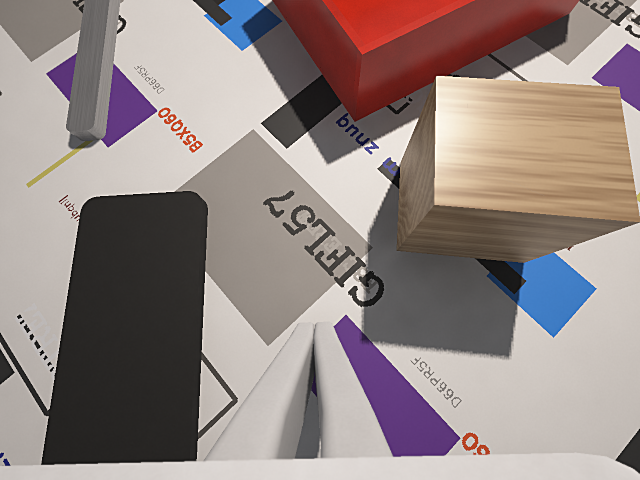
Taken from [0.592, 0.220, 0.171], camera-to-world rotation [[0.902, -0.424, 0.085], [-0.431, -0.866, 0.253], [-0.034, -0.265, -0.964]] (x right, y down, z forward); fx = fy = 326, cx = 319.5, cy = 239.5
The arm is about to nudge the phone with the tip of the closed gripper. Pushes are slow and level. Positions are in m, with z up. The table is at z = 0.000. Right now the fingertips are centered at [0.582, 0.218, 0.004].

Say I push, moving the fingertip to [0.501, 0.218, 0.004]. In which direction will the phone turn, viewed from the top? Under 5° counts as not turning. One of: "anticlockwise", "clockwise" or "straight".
clockwise
